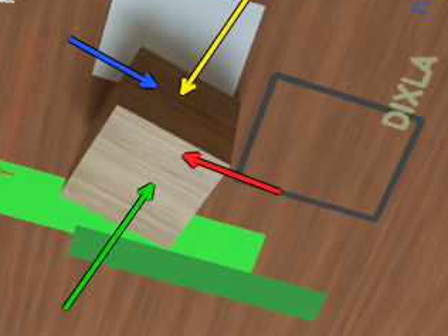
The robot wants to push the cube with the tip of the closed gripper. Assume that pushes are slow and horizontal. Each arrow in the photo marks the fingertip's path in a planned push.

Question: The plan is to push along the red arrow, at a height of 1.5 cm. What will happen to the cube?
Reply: It slides along with almost no turn.
